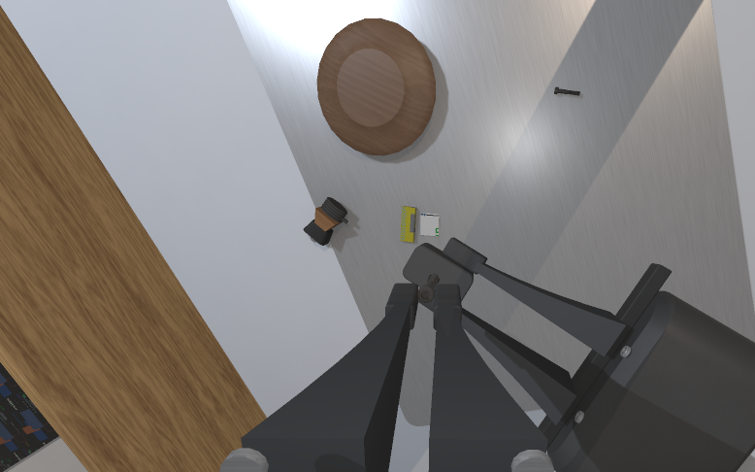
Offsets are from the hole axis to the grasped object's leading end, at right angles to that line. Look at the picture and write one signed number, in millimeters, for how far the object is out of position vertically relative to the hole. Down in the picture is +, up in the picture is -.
-3 mm
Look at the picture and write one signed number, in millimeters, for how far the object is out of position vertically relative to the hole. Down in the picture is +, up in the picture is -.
-3 mm
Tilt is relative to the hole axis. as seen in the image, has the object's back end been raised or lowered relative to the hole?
it's been lowered.
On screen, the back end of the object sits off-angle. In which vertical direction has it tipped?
Down
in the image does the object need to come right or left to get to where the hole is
left
